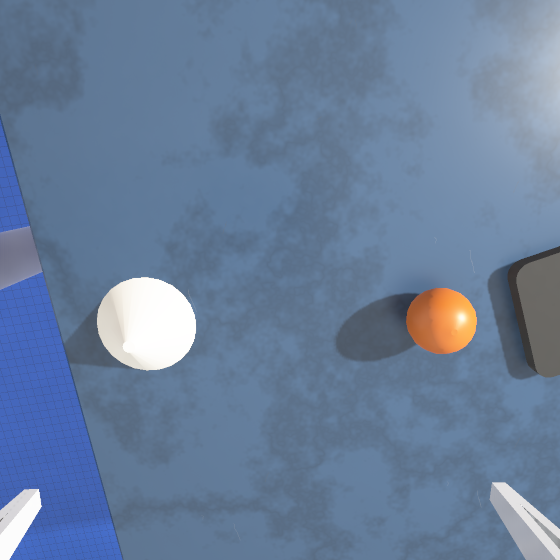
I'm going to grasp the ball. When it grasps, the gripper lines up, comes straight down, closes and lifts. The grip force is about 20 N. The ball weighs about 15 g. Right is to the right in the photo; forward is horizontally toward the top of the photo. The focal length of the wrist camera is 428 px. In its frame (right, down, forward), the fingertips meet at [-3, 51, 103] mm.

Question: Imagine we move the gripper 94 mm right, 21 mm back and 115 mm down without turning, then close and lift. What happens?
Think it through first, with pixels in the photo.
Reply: Open fingertips: [346, 365] and [552, 364]
Their height above the table: 35 mm
Way in: clear.
Between the pads: nothing. They close 9 mm short of it.
Answer: The fingers miss it, and close on air.
